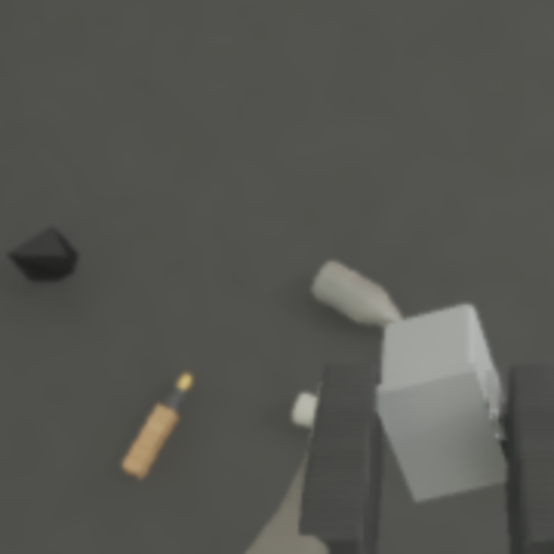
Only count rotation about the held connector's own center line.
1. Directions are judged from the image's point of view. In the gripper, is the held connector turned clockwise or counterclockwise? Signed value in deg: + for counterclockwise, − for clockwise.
17
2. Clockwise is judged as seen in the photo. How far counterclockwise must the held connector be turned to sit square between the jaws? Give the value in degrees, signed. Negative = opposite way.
-17
